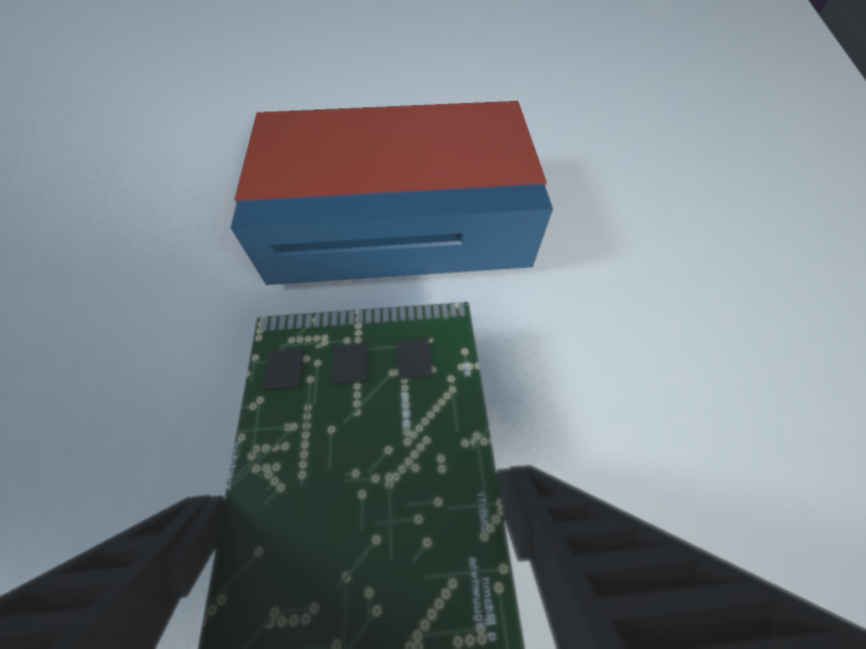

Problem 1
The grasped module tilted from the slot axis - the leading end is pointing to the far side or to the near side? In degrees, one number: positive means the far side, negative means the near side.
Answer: 1

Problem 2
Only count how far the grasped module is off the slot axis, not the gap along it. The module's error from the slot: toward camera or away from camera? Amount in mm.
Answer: Toward camera, 2.7 mm.

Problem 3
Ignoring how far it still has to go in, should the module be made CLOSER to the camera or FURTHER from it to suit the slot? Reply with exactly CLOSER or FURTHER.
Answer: FURTHER

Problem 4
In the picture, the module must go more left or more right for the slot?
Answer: More right

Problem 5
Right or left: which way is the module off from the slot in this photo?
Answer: It's off to the left.

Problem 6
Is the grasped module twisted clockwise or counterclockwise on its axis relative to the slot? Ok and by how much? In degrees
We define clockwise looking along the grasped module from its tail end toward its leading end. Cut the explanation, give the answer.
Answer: 0°
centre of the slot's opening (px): [367, 244]
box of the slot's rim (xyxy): [270, 234, 461, 254]
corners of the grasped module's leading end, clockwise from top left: [259, 316], [466, 301], [466, 305], [262, 319]
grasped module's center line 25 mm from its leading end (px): [364, 411]

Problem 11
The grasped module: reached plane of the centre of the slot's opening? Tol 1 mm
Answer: no
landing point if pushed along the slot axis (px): [365, 237]
